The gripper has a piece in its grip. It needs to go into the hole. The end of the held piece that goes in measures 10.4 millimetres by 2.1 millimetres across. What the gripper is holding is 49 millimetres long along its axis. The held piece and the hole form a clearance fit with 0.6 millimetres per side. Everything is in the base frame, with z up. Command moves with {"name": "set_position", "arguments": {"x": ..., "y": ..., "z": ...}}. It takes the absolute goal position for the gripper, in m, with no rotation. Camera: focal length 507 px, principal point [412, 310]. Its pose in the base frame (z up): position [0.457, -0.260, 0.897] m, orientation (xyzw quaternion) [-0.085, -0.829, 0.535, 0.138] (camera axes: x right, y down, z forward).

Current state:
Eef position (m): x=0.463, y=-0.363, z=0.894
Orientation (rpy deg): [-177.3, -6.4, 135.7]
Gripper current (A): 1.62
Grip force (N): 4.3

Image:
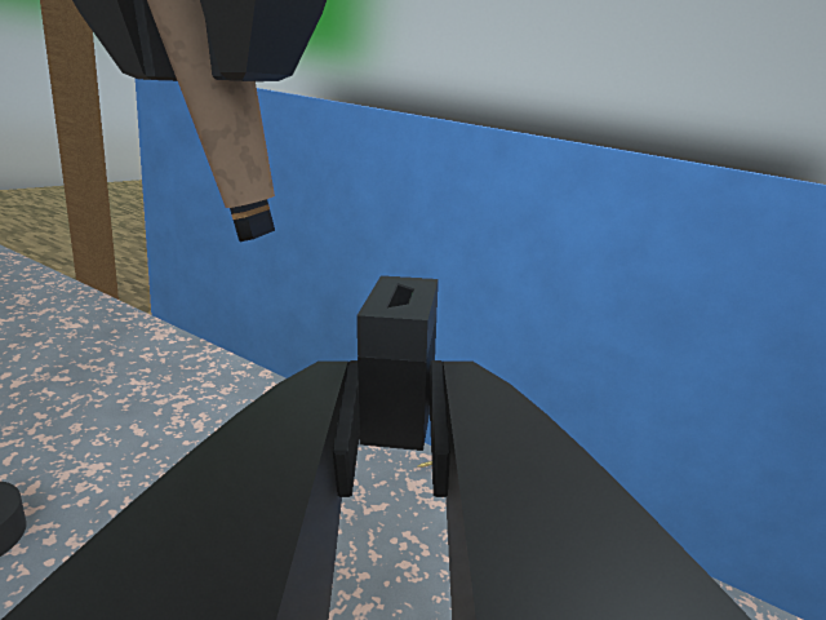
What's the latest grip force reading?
4.3 N
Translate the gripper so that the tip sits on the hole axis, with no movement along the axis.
{"name": "set_position", "arguments": {"x": 0.439, "y": -0.347, "z": 0.897}}
